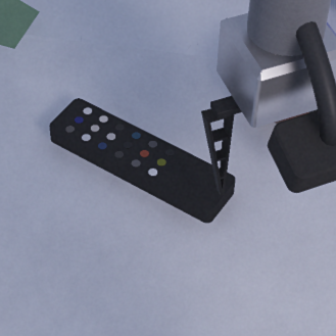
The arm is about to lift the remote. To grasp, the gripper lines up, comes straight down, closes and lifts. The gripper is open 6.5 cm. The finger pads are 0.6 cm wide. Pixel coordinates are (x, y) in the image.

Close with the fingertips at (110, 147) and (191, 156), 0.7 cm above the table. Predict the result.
A finger hits the remote on the way in.
